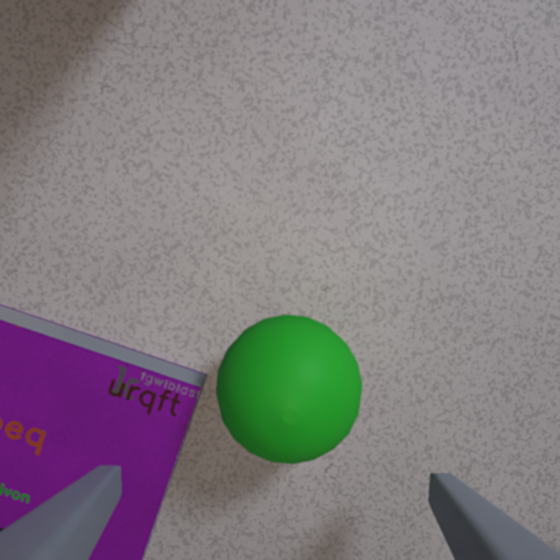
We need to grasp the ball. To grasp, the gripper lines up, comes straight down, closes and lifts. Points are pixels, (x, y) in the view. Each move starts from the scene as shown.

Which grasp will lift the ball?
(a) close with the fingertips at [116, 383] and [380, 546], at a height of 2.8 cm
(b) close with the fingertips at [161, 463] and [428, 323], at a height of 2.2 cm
(b)
